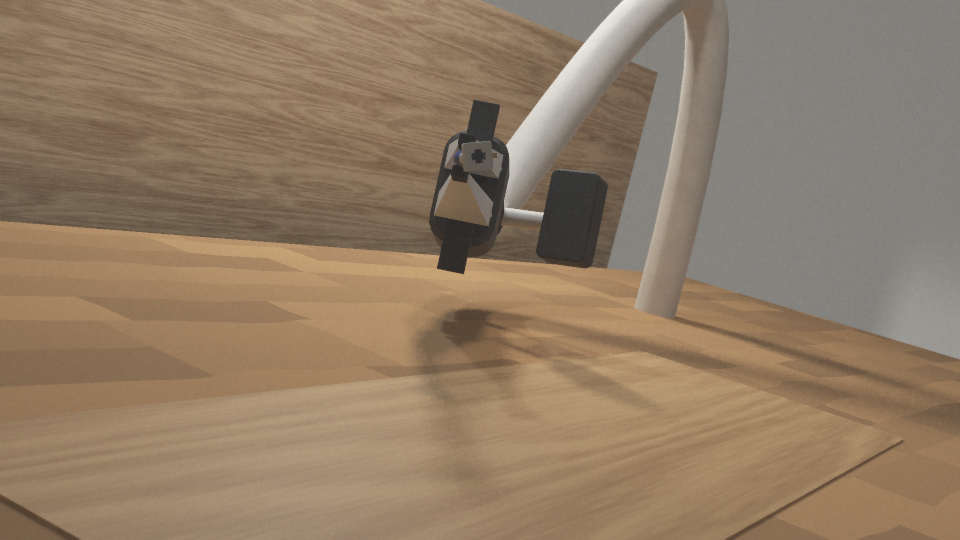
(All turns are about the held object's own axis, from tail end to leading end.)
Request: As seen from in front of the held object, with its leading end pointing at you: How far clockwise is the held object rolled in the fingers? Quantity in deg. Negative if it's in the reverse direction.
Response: -18.2

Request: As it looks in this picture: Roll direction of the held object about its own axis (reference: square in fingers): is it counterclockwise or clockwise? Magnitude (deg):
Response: 18.2° counterclockwise

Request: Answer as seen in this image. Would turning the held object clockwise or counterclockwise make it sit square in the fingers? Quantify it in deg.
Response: 18.2° clockwise
